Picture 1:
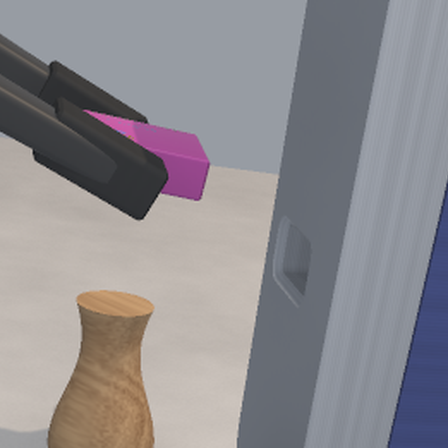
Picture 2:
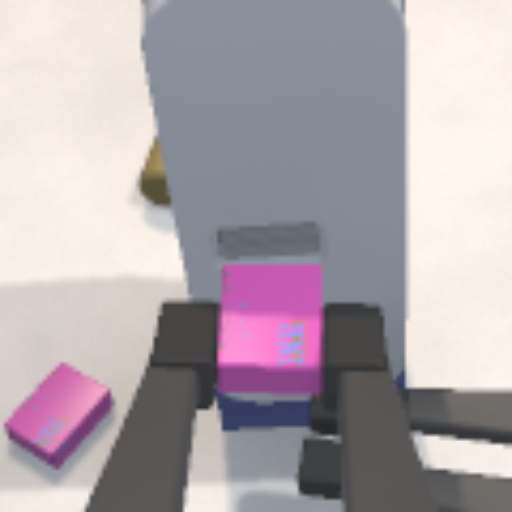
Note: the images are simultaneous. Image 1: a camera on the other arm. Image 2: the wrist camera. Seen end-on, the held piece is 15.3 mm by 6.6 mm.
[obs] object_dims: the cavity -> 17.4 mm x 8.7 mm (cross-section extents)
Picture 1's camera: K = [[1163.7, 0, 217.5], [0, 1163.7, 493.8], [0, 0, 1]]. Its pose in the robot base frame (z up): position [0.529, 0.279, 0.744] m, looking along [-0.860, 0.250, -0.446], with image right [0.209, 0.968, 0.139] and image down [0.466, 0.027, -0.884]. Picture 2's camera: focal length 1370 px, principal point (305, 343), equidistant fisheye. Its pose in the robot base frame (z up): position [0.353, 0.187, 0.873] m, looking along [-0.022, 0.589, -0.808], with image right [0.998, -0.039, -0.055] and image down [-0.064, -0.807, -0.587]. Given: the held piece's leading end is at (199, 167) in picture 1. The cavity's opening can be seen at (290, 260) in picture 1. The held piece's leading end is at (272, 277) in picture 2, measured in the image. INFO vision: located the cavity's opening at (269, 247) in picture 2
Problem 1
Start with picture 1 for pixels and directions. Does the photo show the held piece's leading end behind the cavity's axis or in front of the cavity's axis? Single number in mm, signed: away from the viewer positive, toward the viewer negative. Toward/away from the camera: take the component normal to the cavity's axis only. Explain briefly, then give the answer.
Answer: Picture 1: leading end at (199, 167), cavity at (290, 260)
Picture 2: leading end at (272, 277), cavity at (269, 247)
Let g be the gap along the axis, d the offset away from picture 1's camera, and s the offset downward in picture 1
s ≈ -13.5 mm
In picture 1 it looks 15.8 mm out along the axis: 0.95 g + 0.3 d + 0.01 s = 15.8
In picture 2 it looks 0.4 mm across the axis (right is positive): -0.96 d + 0.29 s = 0.4
Solving: g = 18.2 mm, d = -4.5 mm
=> -4.5

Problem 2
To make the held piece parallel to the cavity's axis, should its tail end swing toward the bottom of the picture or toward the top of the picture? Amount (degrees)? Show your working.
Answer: Leading end at (199, 167)
10 mm back along its center line: (138, 154)
If it were straight, that would be at (137, 161)
The difference has a component of 7.1 px toward the top of the picture
At about 6.61 px/mm, that's 7.1 / 6.61 = 1.1 mm
Its tail end leans asin(1.1 / 10) = 6° that way, so its leading end points toward the bottom of the picture
=> Down, 6°

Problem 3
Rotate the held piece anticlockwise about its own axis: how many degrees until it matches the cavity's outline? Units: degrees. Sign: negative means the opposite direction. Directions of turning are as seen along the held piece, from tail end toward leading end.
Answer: 4

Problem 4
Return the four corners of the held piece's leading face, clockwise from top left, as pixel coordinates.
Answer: (197, 137), (210, 163), (201, 199), (189, 171)

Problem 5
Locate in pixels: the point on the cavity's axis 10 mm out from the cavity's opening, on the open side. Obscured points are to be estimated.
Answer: (234, 255)

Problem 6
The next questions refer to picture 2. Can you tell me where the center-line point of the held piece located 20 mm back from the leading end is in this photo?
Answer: (269, 375)

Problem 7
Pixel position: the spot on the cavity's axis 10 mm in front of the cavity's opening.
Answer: (270, 292)

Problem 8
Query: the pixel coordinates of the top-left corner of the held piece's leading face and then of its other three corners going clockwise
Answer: (225, 263), (319, 265), (318, 290), (226, 289)

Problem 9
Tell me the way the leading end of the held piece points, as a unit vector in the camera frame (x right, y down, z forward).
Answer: [0.01, -0.75, 0.67]

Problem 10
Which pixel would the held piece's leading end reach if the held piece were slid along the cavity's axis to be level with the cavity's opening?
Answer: (269, 191)

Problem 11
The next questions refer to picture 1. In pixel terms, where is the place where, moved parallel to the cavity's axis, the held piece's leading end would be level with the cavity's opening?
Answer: (307, 178)
